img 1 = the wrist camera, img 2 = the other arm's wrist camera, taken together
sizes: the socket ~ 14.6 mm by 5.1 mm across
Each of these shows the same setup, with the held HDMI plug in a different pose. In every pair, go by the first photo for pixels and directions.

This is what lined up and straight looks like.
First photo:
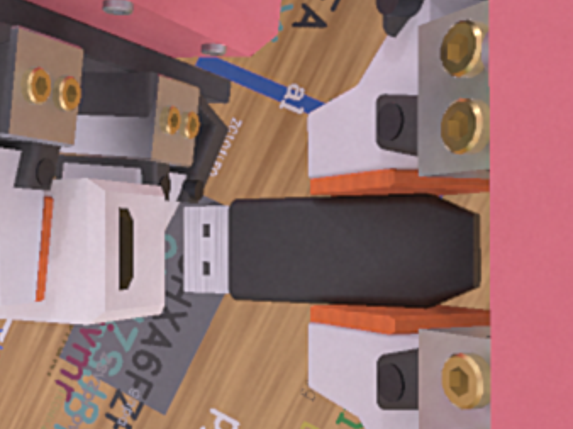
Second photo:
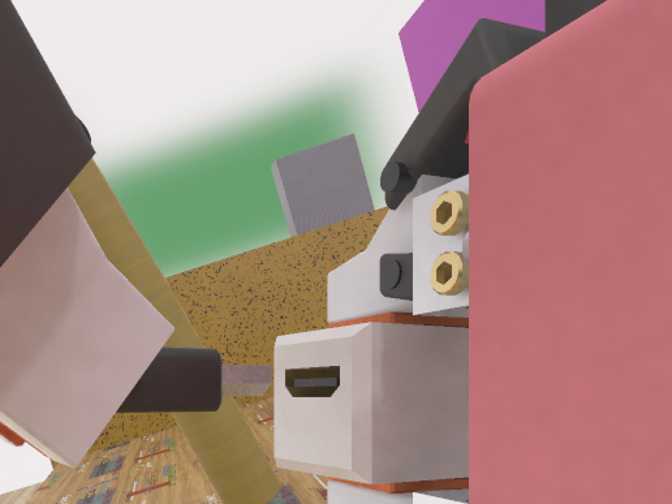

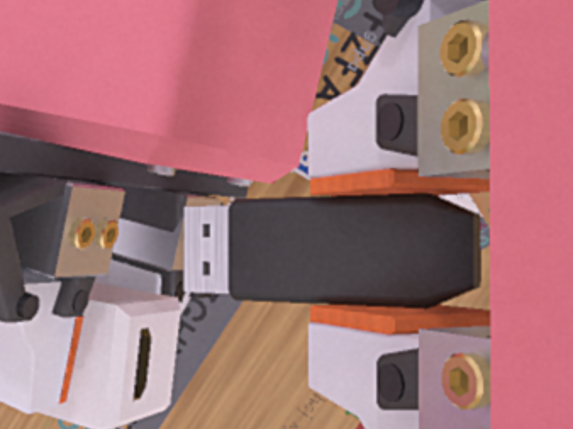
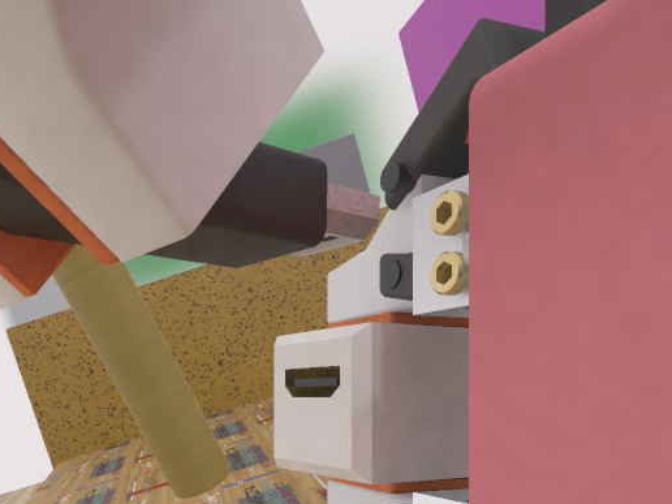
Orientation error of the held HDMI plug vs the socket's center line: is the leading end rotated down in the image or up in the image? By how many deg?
7.0° down
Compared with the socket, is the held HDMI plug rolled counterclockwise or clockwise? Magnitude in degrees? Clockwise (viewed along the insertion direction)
0.0°
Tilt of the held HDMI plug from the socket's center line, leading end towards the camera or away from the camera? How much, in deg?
1.9° away
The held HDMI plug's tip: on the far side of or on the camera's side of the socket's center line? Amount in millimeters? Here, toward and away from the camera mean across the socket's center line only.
21.6 mm to the camera's side
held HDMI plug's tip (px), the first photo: (189, 249)
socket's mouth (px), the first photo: (142, 363)

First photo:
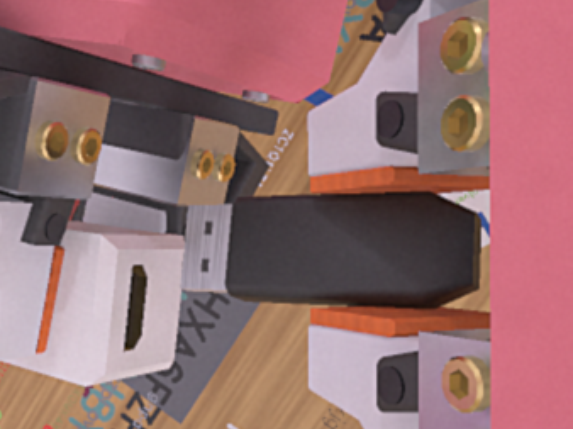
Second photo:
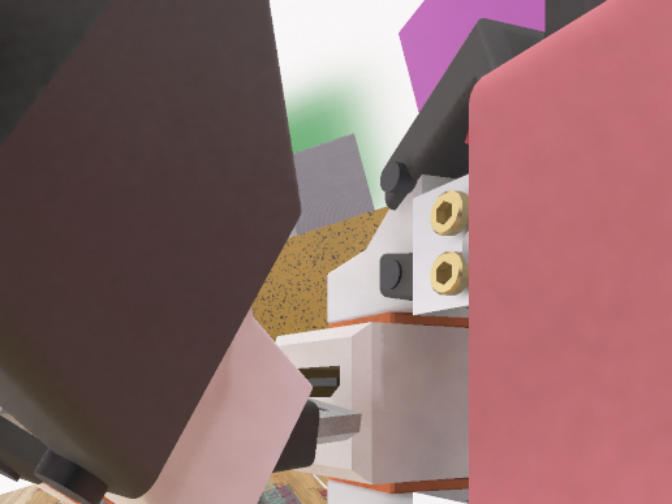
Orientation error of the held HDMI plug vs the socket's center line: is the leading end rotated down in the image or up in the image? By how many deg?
7.5° down
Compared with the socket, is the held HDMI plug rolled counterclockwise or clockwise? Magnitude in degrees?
12.4° clockwise
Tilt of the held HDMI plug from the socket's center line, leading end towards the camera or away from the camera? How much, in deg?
2.8° towards
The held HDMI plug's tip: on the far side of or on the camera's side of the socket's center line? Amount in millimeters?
4.0 mm to the far side
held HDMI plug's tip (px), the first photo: (189, 249)
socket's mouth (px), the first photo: (136, 307)

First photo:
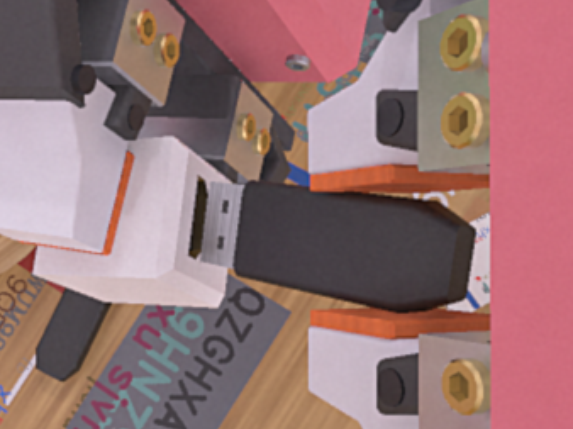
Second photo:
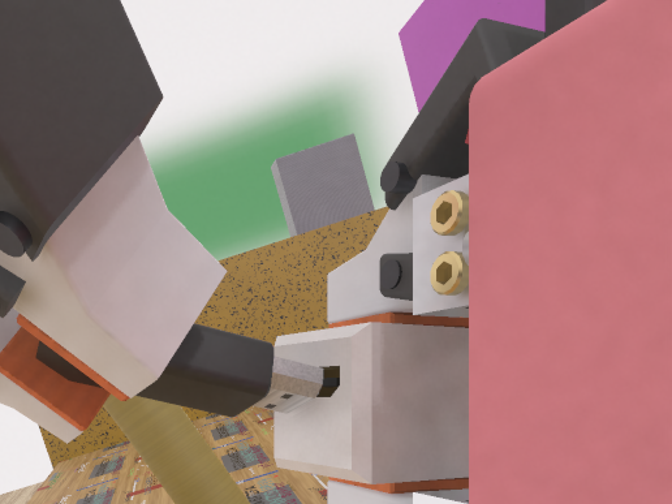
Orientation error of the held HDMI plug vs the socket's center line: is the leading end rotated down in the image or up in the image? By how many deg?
7.8° up
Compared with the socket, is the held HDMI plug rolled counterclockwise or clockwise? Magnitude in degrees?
15.0° counterclockwise
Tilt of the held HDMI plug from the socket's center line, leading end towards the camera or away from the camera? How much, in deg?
15.6° away
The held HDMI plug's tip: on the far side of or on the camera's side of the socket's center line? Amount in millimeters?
1.9 mm to the far side
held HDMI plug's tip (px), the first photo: (212, 221)
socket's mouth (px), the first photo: (199, 218)

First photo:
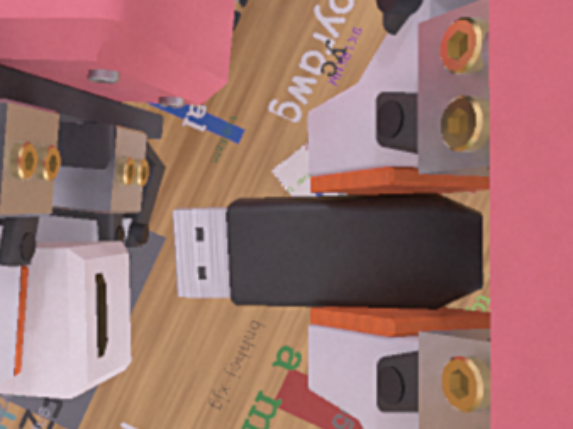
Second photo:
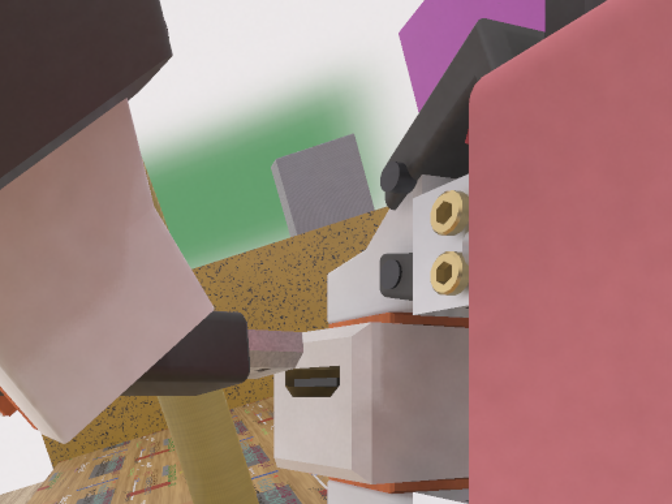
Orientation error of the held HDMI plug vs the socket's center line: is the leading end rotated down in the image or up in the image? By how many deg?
0.0°
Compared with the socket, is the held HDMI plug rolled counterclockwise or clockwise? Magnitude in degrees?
7.3° counterclockwise
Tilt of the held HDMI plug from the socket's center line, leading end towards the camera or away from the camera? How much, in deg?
0.0°
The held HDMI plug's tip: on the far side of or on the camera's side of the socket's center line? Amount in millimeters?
4.1 mm to the camera's side
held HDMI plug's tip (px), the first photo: (178, 251)
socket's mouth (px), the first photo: (101, 314)
